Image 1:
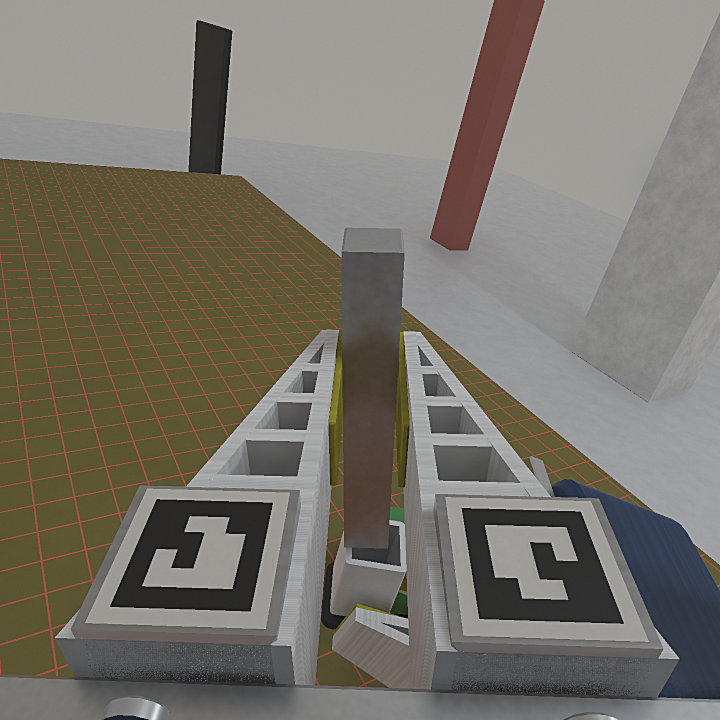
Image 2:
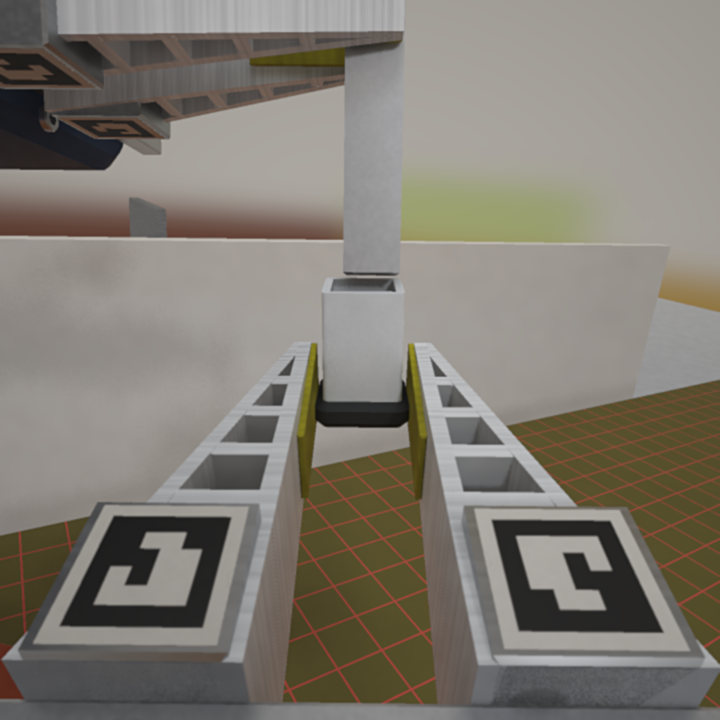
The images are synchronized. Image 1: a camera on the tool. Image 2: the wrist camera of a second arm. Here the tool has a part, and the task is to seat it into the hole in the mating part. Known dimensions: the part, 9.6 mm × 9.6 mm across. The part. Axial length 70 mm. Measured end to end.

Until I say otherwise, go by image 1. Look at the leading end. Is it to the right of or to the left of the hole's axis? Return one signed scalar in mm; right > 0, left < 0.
-2.9

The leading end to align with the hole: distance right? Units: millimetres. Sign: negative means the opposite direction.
+2.9

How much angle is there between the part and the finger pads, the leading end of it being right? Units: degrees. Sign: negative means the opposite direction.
0

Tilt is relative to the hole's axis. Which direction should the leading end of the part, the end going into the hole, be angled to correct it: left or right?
left

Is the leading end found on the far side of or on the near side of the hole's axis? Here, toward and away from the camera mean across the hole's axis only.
far side

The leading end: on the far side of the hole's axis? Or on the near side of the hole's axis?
far side
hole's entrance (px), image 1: (376, 541)
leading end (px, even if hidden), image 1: (366, 531)
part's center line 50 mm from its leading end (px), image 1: (370, 342)
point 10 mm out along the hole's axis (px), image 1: (386, 512)
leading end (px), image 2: (370, 275)
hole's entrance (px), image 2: (363, 285)
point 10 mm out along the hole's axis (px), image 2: (363, 226)
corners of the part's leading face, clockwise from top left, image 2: (345, 274), (397, 275), (394, 275), (346, 275)
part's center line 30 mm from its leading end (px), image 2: (373, 98)
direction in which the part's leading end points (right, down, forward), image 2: [-0.01, 0.99, 0.13]
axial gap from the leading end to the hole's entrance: 1.2 mm
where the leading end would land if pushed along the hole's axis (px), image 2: (370, 282)
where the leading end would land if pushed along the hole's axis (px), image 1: (365, 535)

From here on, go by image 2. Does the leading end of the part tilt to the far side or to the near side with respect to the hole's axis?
near side

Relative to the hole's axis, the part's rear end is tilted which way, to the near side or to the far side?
far side

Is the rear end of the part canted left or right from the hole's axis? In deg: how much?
0°
